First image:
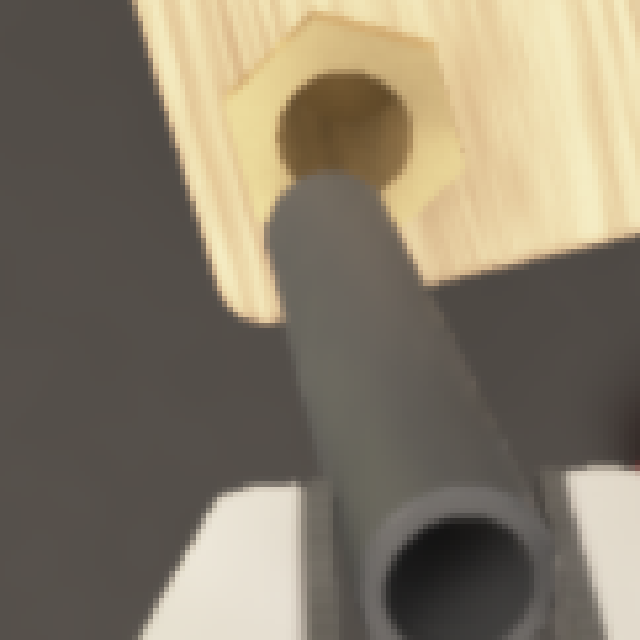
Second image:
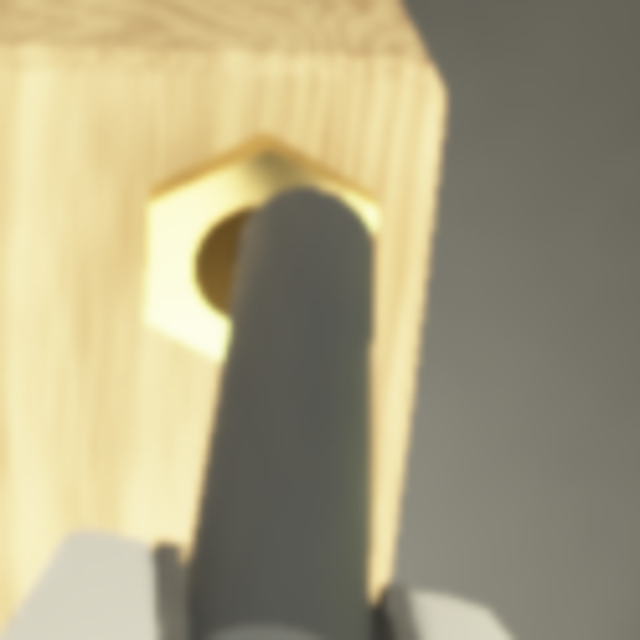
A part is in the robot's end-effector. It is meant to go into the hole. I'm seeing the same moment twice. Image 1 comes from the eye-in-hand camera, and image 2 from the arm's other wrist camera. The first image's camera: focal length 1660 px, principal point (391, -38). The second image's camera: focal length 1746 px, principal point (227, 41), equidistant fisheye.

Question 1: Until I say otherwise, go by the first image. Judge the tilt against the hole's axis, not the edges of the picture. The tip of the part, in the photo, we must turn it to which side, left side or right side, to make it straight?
right
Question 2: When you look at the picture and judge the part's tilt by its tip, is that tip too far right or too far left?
The tip is too far left.
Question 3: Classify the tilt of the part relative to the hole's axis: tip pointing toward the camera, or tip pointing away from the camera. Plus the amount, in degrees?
away, 2°
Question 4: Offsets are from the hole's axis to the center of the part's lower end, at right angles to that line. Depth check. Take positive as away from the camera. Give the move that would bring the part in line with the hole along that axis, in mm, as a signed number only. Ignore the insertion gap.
-6.5
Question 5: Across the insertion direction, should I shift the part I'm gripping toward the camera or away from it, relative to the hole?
I should shift it toward the camera.
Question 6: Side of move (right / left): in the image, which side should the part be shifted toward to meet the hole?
Right
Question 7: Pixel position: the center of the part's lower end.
(328, 233)
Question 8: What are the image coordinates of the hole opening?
(344, 136)
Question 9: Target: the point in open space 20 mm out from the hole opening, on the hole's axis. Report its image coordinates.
(342, 213)
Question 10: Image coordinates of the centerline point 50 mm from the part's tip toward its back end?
(434, 517)
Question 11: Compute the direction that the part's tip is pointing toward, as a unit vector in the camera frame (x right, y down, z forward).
[-0.16, -0.17, 0.97]
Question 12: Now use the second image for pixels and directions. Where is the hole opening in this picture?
(260, 266)
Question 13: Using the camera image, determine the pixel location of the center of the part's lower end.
(308, 247)
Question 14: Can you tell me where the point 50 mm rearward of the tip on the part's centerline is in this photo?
(274, 625)
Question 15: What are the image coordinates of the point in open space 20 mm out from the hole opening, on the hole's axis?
(282, 384)
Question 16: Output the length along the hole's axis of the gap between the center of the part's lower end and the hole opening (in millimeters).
7.8 mm
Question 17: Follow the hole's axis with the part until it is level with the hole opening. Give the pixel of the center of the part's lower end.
(298, 207)
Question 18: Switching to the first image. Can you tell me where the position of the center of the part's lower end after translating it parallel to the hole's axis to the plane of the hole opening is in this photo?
(330, 203)
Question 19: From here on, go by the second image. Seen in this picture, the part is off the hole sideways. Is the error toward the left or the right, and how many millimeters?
Toward the right, 4.3 mm
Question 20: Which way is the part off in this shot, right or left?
It's off to the right.
